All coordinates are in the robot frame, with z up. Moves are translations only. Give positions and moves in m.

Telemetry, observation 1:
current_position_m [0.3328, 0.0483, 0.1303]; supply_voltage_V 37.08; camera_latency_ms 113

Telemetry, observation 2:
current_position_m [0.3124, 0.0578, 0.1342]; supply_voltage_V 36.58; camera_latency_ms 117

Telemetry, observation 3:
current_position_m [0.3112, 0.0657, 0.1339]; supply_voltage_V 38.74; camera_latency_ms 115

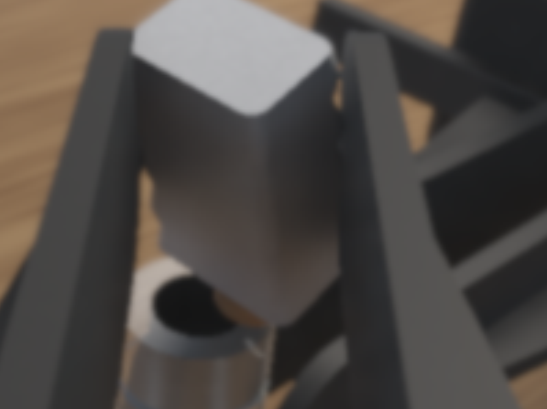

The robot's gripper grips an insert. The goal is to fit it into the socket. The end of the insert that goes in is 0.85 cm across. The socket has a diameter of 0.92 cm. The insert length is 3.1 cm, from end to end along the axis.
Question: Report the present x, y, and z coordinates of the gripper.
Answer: [0.3112, 0.0657, 0.1339]
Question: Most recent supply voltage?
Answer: 38.74 V
